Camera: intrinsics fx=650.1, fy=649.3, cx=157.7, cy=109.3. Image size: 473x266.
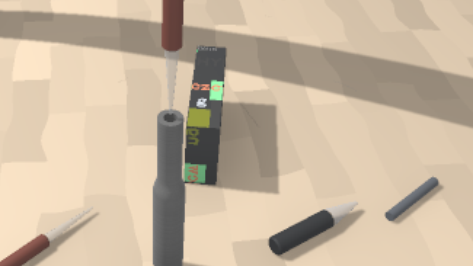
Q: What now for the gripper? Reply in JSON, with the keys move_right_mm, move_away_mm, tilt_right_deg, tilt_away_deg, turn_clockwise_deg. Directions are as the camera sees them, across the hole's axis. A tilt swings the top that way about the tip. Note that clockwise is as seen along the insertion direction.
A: {"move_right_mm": -0.1, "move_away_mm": 0.3, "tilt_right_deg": 0, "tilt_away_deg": 0, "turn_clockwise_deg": 0}
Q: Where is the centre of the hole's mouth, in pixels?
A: [170, 117]
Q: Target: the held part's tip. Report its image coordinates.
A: [170, 113]
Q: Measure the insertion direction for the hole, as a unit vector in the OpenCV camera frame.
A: [0.00, 0.79, 0.62]
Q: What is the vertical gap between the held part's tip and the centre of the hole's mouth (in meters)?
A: 0.0023 m
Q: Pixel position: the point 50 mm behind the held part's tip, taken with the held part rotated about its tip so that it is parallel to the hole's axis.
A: [172, 16]
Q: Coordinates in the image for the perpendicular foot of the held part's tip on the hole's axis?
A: [170, 113]
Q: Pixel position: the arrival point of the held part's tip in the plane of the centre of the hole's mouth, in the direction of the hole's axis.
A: [170, 117]
